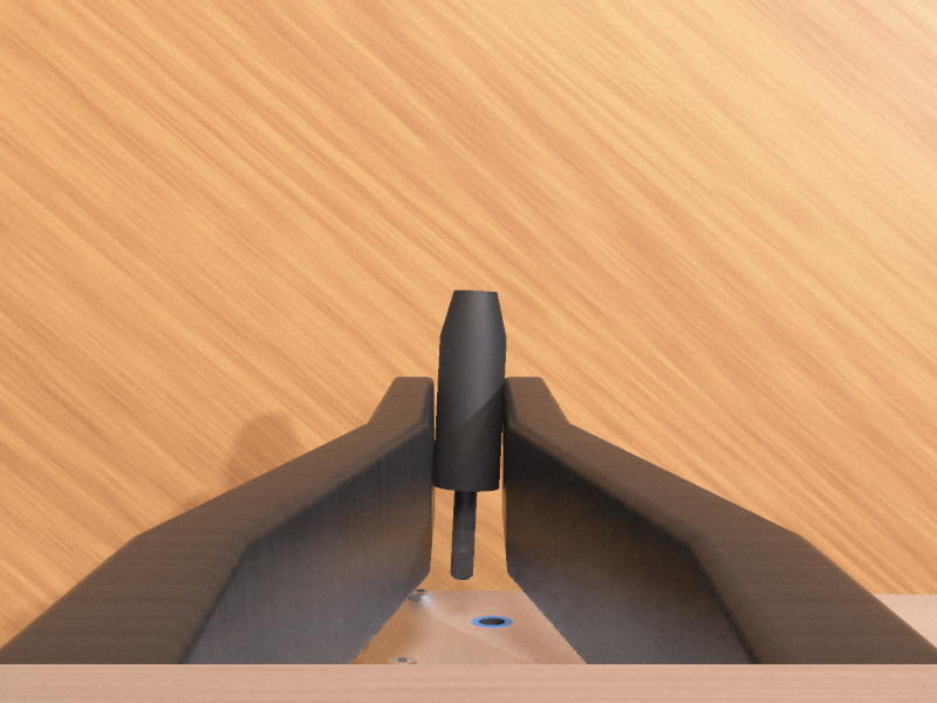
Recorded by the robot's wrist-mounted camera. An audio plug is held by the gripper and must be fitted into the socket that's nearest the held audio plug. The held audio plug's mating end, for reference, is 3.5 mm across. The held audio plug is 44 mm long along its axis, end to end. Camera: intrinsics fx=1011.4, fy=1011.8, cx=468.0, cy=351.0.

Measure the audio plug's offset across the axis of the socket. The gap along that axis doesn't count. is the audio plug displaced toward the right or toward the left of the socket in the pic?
toward the left

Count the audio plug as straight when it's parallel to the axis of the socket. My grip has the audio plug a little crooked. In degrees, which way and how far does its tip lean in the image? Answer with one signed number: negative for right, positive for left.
2.6°
